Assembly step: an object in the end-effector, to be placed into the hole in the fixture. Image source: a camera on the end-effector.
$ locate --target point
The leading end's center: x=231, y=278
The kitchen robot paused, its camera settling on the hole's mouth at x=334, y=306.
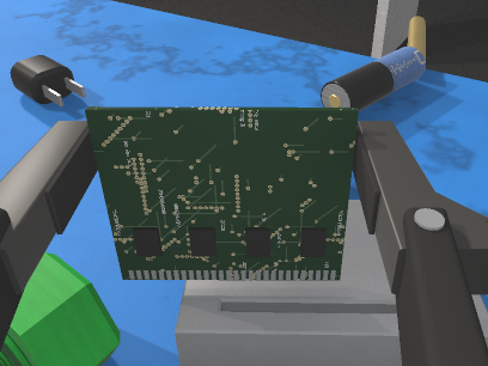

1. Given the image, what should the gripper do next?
Move the object 27.8 mm right and 5.3 mm toward the camera. Then guide it straight in.
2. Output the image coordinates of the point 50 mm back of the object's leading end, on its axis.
x=222, y=118
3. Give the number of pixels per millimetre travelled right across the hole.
3.8
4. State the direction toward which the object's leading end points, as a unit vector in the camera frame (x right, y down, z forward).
[0.00, 0.87, 0.49]
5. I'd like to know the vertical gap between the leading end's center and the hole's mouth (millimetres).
2.9 mm
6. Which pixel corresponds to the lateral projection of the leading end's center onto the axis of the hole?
x=335, y=299
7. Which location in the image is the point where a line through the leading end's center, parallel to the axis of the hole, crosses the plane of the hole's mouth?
x=232, y=285
